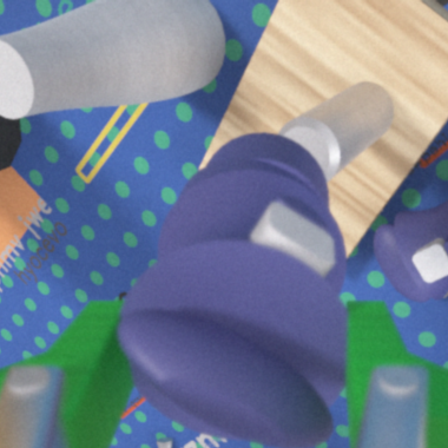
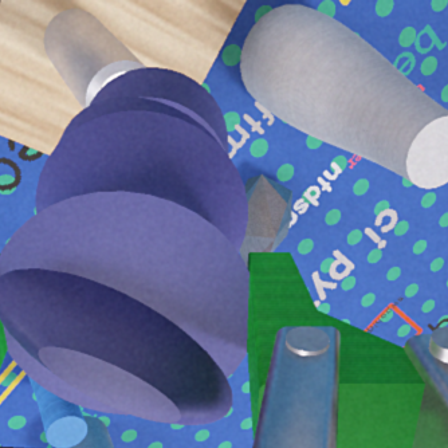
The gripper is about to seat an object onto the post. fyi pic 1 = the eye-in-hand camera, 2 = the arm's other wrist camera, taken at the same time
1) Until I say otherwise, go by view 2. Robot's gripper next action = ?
Tilt the object's back end 20.6° right, pivoting on its leading end. Shift the object 2.0 mm right and 2.0 mm down in the image. Then guide it straight on.
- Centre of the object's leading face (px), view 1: (264, 198)
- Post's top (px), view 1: (304, 155)
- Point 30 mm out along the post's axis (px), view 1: (256, 188)
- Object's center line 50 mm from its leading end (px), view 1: (245, 301)
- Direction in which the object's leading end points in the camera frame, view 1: [0.00, -0.56, 0.83]
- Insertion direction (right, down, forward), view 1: [0.35, -0.51, 0.79]
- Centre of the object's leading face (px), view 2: (155, 141)
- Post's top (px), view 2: (126, 103)
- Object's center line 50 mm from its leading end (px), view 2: (134, 259)
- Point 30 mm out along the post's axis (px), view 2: (164, 148)
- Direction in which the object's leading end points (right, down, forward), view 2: [0.00, -0.56, 0.83]
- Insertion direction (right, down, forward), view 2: [-0.35, -0.54, 0.76]
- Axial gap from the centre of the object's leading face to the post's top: 30.3 mm
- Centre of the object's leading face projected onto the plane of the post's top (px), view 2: (118, 95)
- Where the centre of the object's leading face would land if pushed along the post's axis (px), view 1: (311, 163)
